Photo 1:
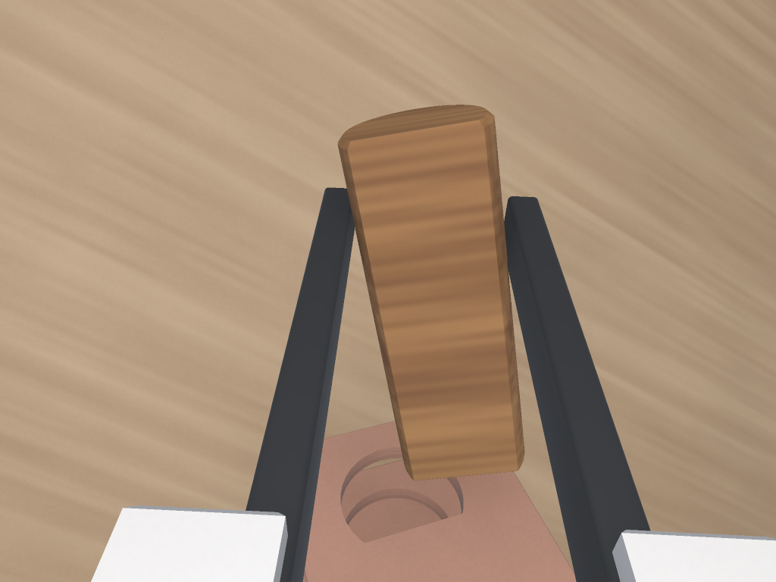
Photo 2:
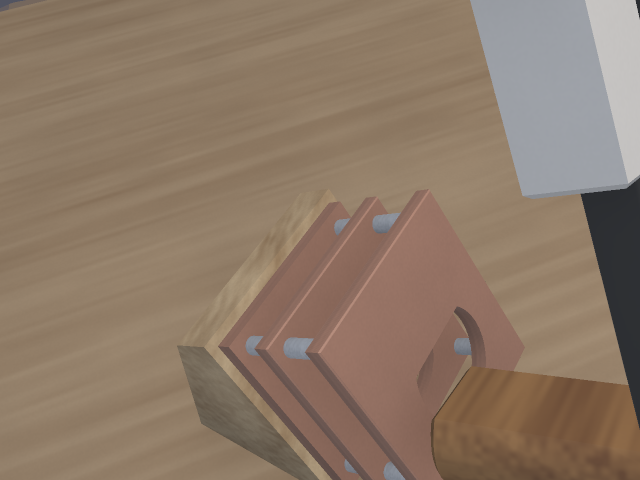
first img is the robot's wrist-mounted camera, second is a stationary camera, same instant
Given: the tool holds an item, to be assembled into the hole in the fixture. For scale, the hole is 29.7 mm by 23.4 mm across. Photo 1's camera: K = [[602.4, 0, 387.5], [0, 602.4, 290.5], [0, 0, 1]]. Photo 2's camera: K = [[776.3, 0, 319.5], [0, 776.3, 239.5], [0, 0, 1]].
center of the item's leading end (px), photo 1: (463,454)
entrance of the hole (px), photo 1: (402,496)
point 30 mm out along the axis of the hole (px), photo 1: (409,413)
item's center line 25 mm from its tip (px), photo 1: (451,369)
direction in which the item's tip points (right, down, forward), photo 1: [0.17, 0.88, 0.44]
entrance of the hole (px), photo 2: (452,363)
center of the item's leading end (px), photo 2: (453,420)
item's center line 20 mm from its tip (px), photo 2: (535,433)
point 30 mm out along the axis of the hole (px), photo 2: (557,370)
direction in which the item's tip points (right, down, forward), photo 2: [-0.85, -0.03, 0.53]
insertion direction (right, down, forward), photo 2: [-0.68, 0.06, 0.73]
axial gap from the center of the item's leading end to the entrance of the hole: 7.7 mm
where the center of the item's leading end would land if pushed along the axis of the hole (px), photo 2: (428,416)
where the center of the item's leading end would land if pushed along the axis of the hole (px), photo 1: (460,474)
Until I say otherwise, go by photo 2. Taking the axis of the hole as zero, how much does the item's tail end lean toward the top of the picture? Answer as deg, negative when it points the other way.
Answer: -2
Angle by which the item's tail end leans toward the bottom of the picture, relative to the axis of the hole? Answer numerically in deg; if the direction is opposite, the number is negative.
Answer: 2
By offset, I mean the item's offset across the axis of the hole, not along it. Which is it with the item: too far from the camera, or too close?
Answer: Too close to the camera, 8.3 mm.
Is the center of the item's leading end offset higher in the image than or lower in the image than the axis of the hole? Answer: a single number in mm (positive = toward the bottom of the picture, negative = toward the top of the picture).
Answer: 14.0
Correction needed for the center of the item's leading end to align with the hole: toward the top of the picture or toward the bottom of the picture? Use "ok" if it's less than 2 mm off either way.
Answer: up
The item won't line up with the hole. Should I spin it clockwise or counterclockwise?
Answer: Spin it 21° counterclockwise.
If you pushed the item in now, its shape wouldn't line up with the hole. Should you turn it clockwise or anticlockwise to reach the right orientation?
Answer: Turn it anticlockwise.
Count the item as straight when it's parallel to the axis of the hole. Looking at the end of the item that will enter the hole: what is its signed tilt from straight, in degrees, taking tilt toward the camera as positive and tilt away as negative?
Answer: 16°
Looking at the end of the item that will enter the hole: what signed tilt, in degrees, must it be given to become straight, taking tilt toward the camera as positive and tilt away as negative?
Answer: -16°
